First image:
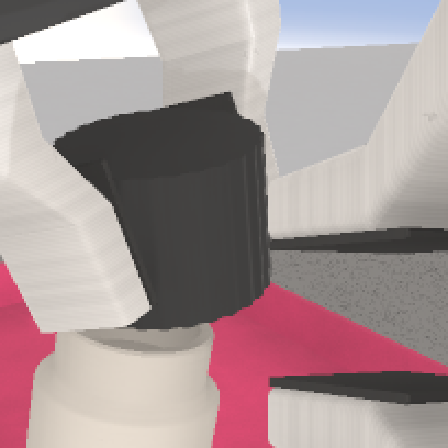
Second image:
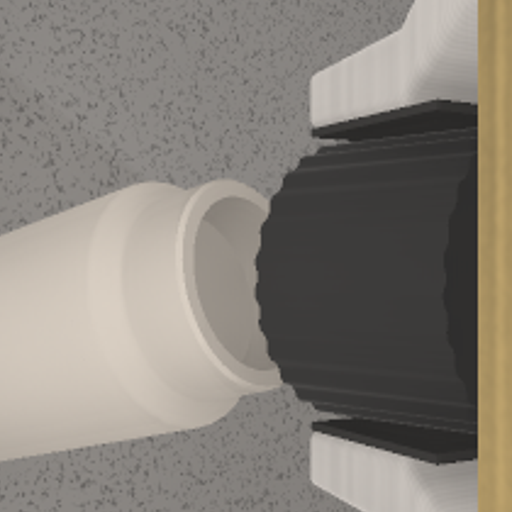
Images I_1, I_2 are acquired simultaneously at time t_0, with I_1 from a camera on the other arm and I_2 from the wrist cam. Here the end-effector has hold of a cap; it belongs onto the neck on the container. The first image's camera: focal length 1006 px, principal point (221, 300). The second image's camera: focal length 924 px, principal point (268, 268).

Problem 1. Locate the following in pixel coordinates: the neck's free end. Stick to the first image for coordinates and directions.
(137, 320)
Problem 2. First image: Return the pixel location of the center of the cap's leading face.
(170, 281)
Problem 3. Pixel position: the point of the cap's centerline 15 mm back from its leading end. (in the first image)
(162, 199)
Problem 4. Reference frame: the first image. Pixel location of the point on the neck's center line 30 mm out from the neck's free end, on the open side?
(161, 157)
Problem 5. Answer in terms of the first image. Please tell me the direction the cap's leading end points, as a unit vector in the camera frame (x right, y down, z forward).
[0.07, 0.88, 0.46]
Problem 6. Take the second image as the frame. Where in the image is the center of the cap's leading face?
(348, 279)
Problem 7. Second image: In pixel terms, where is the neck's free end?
(252, 282)
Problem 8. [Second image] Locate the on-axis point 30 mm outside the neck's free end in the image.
(467, 223)
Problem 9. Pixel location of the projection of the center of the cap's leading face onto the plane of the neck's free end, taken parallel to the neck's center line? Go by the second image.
(283, 295)
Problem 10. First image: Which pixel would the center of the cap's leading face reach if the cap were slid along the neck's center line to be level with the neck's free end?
(162, 335)
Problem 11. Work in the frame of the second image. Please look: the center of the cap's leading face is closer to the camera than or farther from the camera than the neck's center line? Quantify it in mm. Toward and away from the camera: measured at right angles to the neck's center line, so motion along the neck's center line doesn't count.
6.2 mm farther
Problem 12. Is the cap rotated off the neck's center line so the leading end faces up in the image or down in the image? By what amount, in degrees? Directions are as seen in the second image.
12° up
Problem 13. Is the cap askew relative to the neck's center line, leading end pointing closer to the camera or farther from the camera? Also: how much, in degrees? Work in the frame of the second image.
10° farther
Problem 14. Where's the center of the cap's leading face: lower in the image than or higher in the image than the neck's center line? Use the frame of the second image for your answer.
lower
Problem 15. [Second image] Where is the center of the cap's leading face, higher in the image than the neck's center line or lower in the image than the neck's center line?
lower
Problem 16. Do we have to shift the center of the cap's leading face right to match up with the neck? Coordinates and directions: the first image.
no
